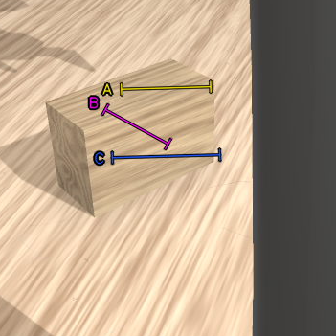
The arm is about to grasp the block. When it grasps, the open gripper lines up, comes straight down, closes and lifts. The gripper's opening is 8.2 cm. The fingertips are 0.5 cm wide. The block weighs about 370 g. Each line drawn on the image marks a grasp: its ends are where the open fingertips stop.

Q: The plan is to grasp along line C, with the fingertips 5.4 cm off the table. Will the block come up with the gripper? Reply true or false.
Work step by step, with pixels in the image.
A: Open fingertips: [112, 157] and [219, 154]
Way in: a finger hits the block at [99, 124].
Answer: false
